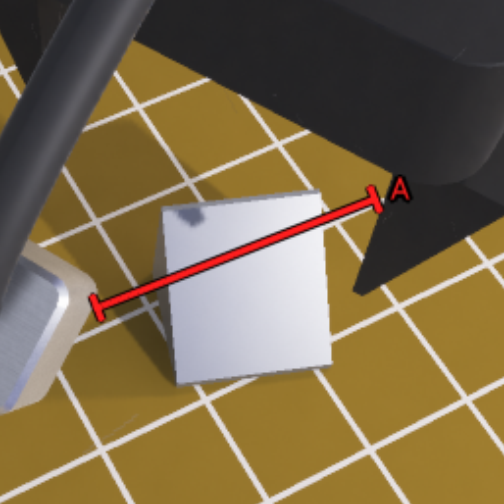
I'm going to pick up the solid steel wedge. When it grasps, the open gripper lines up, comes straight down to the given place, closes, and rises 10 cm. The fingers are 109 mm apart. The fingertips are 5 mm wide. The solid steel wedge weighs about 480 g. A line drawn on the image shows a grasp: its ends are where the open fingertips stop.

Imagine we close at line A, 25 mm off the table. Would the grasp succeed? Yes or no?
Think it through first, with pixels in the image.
Open fingertips: (97, 307) and (374, 199)
Way in: clear.
The fingers overlap it by 19 mm from their tips.
Width at the pads: 57 mm
Once gripped, the pads press on it about 5° from head-on.
Weight: about 480 g
Center of mass: (240, 281), 9 mm horizontally from the middle of where it's gripped
The pads can hold that.
Answer: Yes
